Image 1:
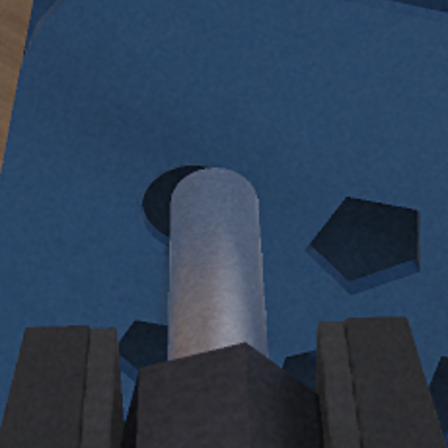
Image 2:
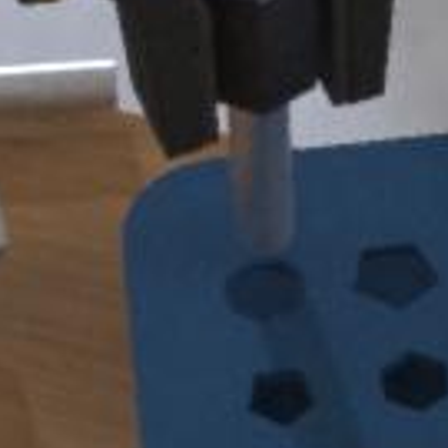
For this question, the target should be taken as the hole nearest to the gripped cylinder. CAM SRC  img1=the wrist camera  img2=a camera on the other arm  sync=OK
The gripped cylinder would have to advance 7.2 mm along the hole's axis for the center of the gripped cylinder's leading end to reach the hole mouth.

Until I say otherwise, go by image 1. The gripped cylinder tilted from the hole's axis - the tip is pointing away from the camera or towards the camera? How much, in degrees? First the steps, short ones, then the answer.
Tip at x=214, y=204
30 mm back along its center line: x=218, y=381
If it were straight, that would be at x=218, y=381
The difference has a component of 0.0 px towards the camera
At about 8.1 px/mm, that's 0.0 / 8.1 = 0.0 mm
Its back end leans asin(0.0 / 30) = 0° that way
Answer: 0°
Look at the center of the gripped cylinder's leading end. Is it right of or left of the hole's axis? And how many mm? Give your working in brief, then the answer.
Tip at x=214, y=204, hole at x=193, y=213
Gap along the axis ≈ 7.2 mm
Pushed straight in, it lands at x=213, y=169
Its miss has a component of 20.2 px right
Scale that way ≈ 8.65 px/mm
Offset = 20.2 / 8.65 = 2.3 mm
Answer: right, 2.3 mm
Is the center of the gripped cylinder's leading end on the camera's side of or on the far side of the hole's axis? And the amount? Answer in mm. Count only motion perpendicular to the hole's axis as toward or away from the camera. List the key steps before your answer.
Image 1: tip at x=214, y=204, hole at x=193, y=213
Image 2: tip at x=264, y=230, hole at x=265, y=288
Let g be the gap along the axis, d the offset away from image 1's camera, and s the offset to the right in image 1
s ≈ 2.3 mm
In image 1 it looks -0.9 mm out along the axis: 0.56 g + 0.83 d - 0.01 s = -0.9
In image 2 it looks 9.5 mm out along the axis: 0.64 g - 0.73 d + 0.24 s = 9.5
Solving: g = 7.2 mm, d = -5.9 mm
Answer: camera's side, 5.9 mm
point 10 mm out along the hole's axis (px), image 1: x=194, y=263
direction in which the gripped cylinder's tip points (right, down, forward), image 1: [-0.06, -0.56, 0.82]
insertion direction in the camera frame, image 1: [-0.06, -0.56, 0.82]
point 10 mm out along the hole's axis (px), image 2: x=263, y=248
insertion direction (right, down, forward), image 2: [0.04, 0.62, 0.78]
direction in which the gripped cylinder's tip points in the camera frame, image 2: [0.04, 0.62, 0.78]
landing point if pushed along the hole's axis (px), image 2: x=265, y=258
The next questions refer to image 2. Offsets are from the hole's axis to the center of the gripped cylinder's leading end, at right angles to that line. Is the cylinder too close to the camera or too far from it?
Too far
